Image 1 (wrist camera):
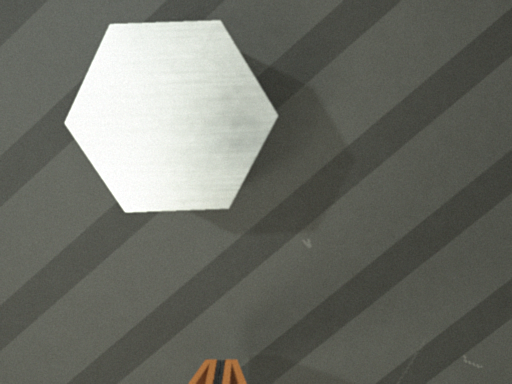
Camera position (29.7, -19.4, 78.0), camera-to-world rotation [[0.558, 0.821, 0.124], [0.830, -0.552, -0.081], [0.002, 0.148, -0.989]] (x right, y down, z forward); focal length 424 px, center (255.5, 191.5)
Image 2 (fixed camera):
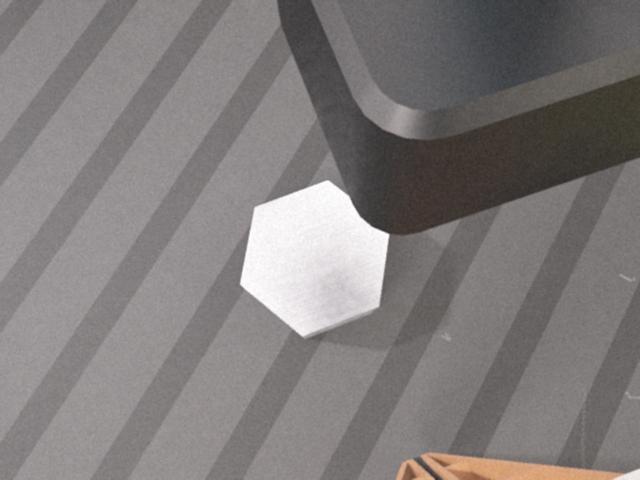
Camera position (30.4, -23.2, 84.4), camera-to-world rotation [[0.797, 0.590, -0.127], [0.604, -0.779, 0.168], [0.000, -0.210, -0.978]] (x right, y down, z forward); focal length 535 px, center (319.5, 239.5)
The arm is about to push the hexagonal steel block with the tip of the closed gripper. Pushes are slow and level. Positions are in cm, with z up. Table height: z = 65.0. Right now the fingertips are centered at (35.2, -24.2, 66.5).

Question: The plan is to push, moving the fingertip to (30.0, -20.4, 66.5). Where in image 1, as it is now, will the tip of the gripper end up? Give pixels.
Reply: (229, 158)

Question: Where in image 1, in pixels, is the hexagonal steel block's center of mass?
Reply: (181, 120)

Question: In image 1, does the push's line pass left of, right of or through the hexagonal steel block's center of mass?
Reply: Right of it

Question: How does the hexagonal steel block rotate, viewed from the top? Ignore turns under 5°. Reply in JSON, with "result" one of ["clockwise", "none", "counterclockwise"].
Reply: {"result": "counterclockwise"}
